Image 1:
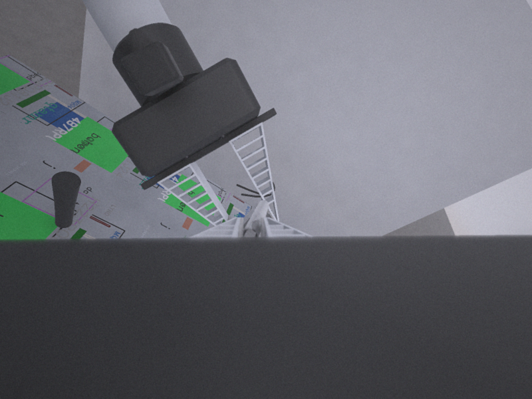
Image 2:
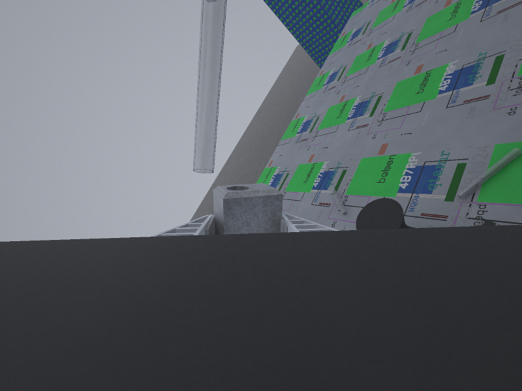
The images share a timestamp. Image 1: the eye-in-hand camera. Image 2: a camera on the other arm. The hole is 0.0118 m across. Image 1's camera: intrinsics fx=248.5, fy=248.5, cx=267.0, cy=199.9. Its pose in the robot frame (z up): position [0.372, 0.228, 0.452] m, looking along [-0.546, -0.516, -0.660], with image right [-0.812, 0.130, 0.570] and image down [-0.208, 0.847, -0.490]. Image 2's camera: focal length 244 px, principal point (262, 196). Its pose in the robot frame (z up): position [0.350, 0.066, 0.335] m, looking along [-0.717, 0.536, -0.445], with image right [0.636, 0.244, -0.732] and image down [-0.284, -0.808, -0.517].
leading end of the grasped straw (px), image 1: (263, 205)
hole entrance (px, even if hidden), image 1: (258, 226)
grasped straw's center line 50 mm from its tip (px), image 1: (256, 220)
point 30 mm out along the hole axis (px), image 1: (259, 237)
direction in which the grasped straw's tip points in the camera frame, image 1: [0.07, -0.18, 0.98]
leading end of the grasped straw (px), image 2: (203, 171)
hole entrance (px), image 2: (237, 188)
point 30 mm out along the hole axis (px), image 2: (237, 127)
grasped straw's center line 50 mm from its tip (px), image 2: (211, 40)
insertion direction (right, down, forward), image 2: [-0.01, 0.97, 0.23]
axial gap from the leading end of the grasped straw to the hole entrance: 10.9 mm
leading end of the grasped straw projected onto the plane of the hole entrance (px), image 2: (204, 195)
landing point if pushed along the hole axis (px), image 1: (263, 202)
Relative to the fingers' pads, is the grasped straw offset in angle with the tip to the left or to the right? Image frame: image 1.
right
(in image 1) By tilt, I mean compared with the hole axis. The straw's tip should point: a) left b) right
a
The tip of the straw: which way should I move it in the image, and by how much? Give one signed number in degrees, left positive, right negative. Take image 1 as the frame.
8°
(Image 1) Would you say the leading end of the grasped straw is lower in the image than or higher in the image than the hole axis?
higher
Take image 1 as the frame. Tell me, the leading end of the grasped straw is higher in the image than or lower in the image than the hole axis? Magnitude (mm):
higher, 21.1 mm
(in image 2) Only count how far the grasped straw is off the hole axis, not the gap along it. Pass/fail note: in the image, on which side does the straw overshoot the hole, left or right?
Left
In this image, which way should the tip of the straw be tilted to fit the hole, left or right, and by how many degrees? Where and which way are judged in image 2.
Right, 6 degrees
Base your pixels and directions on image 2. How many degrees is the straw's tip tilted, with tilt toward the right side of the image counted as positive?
-6°
